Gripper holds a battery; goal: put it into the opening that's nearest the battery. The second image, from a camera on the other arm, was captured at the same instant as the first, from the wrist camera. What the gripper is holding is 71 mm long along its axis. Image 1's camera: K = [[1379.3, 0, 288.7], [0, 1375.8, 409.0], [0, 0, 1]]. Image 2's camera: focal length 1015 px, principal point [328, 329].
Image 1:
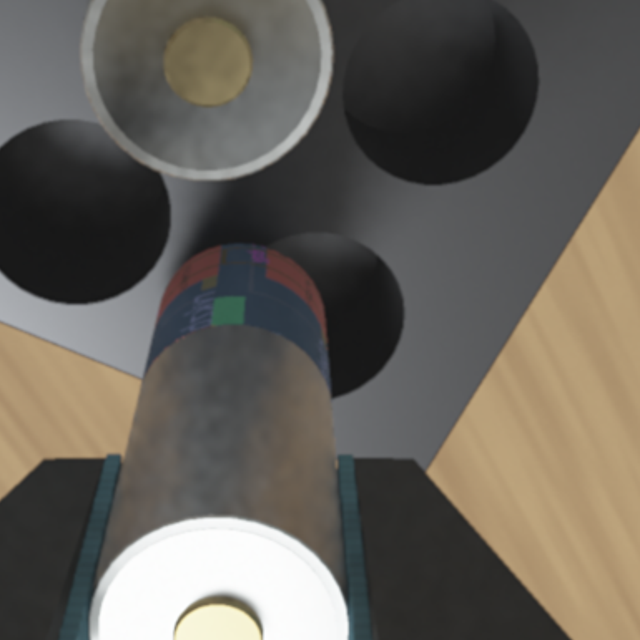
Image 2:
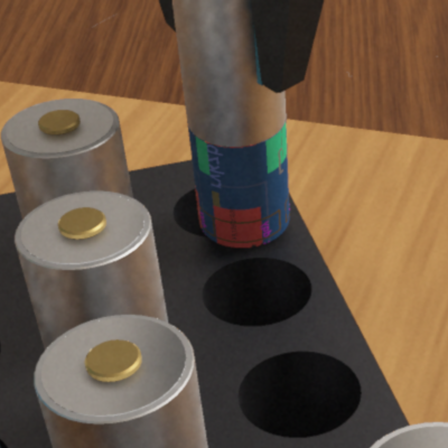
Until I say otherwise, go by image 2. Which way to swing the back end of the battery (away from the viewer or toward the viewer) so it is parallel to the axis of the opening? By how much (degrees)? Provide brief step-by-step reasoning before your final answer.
Tip at [244, 218]
50 mm back along its center line: [229, 24]
If it were straight, that would be at [225, 12]
The difference has a component of 11.1 px toward the viewer
At about 2.13 px/mm, that's 11.1 / 2.13 = 5.2 mm
Its back end leans asin(5.2 / 50) = 6° that way, so its tip points away from the viewer
Answer: away, 6°
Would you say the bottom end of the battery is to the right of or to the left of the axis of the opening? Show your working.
Tip at [244, 218], opening at [222, 208]
Gap along the axis ≈ 2.1 mm
Pushed straight in, it lands at [245, 226]
Its miss has a component of 20.8 px to the right
Scale that way ≈ 4.24 px/mm
Offset = 20.8 / 4.24 = 4.9 mm
Answer: right
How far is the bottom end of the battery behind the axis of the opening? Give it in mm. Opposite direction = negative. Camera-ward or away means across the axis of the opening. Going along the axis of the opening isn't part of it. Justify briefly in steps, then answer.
Image 2: tip at [244, 218], opening at [222, 208]
Image 1: tip at [241, 322], opening at [313, 320]
Let g be the gap along the axis, d the offset away from image 2's camera, and s the offset to the right in image 2
s ≈ 4.9 mm
In image 2 it looks -2.7 mm out along the axis: 0.83 g + 0.56 d - 0.01 s = -2.7
In image 1 it looks -8.8 mm across the axis (right is positive): 0.62 d - 0.79 s = -8.8
Solving: g = 2.2 mm, d = -8.0 mm
Answer: -8.0
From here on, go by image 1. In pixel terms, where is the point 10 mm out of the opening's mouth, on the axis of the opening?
[322, 353]
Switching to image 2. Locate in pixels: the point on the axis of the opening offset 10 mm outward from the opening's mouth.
[218, 173]
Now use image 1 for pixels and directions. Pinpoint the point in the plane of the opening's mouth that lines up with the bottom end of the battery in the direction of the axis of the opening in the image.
[240, 315]
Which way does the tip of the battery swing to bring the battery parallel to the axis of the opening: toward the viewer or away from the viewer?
toward
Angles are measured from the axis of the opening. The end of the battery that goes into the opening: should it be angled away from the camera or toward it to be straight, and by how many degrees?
Toward the camera, 4°
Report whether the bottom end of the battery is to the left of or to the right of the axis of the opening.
left
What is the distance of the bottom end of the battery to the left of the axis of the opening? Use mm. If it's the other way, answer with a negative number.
9.0
